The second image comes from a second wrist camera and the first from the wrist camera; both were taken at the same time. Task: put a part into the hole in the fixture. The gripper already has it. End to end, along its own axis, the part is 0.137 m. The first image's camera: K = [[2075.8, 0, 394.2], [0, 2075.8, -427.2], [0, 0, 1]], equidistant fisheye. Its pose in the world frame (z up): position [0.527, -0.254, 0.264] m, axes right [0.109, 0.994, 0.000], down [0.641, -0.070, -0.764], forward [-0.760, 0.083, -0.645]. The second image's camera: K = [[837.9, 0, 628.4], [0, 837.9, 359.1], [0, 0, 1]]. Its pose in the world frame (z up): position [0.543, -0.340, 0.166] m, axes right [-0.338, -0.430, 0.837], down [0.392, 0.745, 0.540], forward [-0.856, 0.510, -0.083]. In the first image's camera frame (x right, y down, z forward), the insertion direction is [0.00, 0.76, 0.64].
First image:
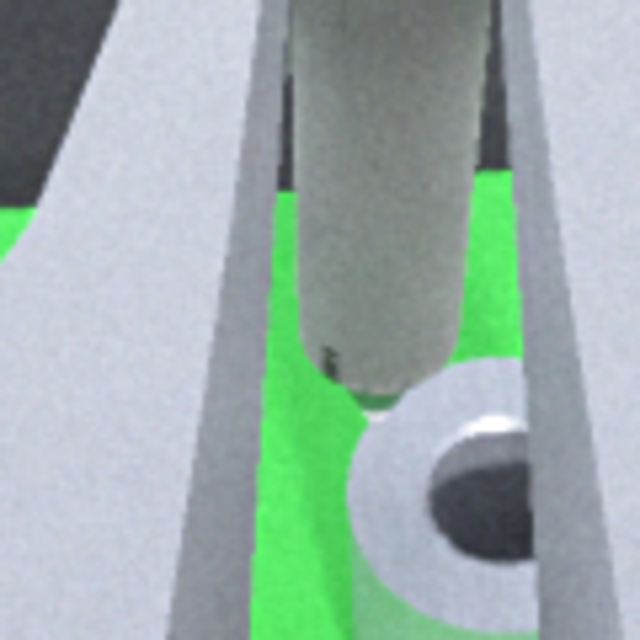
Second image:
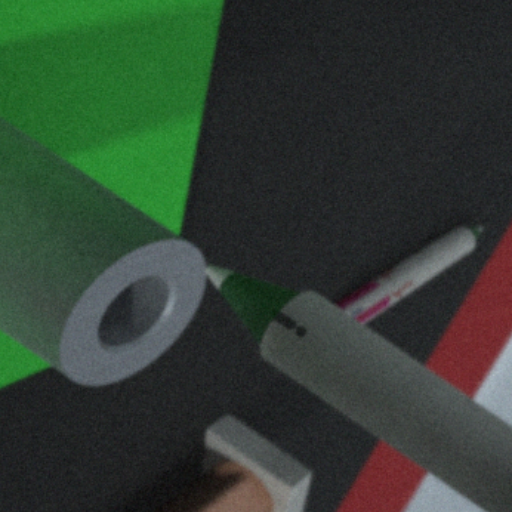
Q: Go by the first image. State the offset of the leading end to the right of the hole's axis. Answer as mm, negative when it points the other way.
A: -12.4

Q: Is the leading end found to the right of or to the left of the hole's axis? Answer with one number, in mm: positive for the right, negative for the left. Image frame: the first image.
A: -12.4

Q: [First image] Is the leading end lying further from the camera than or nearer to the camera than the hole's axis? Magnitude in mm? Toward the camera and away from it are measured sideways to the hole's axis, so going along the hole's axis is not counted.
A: further, 4.6 mm

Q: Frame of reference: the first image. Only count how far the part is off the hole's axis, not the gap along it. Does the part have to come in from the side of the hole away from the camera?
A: Yes

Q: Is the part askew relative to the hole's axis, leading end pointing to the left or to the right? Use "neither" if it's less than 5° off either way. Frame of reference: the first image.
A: neither

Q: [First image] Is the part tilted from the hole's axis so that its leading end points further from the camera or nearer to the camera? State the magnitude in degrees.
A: nearer, 1°
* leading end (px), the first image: [375, 415]
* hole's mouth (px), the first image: [504, 491]
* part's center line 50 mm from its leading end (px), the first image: [386, 111]
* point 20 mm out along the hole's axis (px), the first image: [513, 398]
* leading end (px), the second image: [208, 268]
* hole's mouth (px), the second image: [138, 313]
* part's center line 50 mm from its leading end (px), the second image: [445, 431]
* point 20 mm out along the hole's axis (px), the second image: [230, 376]
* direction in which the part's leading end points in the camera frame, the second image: [-0.83, -0.56, 0.06]
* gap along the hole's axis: 6.4 mm
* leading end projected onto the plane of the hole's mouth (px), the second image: [178, 249]
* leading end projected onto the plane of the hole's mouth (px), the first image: [376, 444]
